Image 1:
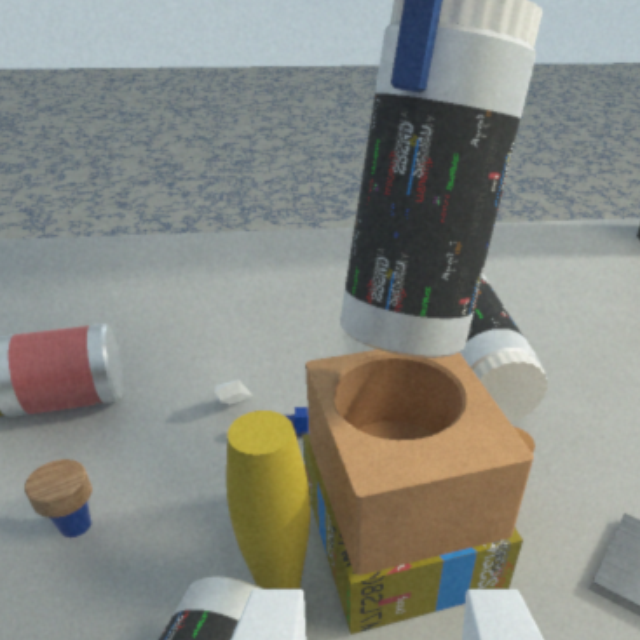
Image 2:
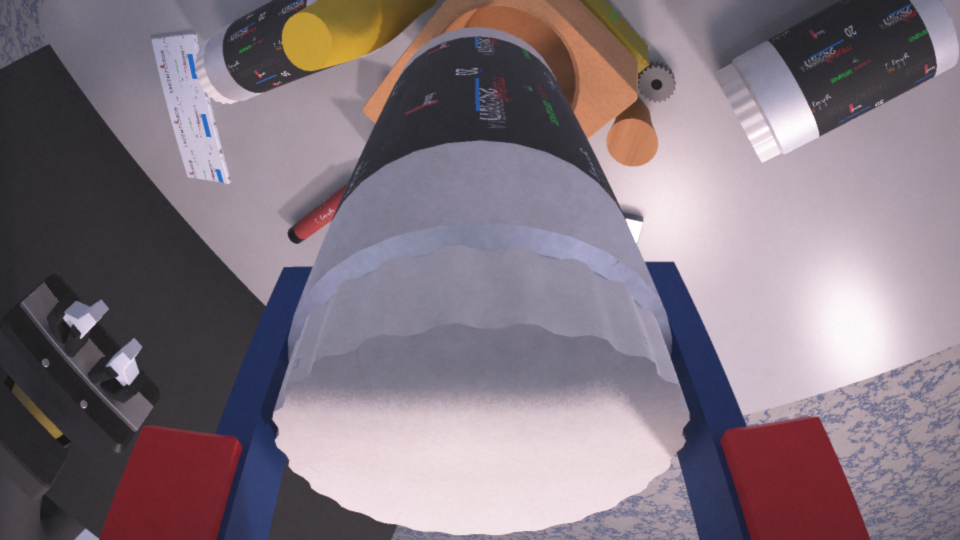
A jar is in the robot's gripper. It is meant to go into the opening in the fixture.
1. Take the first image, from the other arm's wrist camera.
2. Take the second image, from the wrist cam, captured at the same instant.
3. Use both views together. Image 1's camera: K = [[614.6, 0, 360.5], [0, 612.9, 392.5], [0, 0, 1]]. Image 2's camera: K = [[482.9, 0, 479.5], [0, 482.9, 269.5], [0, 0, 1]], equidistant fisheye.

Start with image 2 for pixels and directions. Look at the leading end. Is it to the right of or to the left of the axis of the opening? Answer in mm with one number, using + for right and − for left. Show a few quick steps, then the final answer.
Leading end at [476, 106], opening at [498, 80]
Gap along the axis ≈ 33.9 mm
Pushed straight in, it lands at [500, 79]
Its miss has a component of 2.5 px right
Scale that way ≈ 2.31 px/mm
Offset = 2.5 / 2.31 = 1.1 mm
=> 1.1
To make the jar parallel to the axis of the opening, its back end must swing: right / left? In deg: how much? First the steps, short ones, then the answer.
Leading end at [476, 106]
50 mm back along its center line: [477, 168]
If it were straight, that would be at [421, 168]
The difference has a component of 53.1 px right
At about 3.48 px/mm, that's 53.1 / 3.48 = 15.3 mm
Its back end leans asin(15.3 / 50) = 18° that way, so its leading end points left
=> 18 deg left
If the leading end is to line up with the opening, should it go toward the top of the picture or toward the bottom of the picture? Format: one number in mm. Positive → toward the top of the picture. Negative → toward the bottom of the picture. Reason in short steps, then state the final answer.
Leading end at [476, 106], opening at [498, 80]
Gap along the axis ≈ 33.9 mm
Pushed straight in, it lands at [500, 79]
Its miss has a component of 1.7 px toward the top of the picture
Scale that way ≈ 2.21 px/mm
Offset = 1.7 / 2.21 = 0.8 mm
=> -0.8
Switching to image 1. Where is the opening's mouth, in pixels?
[398, 393]
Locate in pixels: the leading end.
[401, 335]
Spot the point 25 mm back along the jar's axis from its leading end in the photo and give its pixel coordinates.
[411, 283]
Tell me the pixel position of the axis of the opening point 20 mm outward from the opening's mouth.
[400, 361]
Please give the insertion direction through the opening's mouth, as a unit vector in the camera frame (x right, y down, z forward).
[-0.01, 0.77, 0.63]
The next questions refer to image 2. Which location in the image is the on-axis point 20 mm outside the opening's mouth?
[484, 95]
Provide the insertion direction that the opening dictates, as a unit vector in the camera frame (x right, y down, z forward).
[0.29, -0.62, 0.73]
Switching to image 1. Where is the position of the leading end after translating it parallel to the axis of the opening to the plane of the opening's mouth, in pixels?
[397, 391]
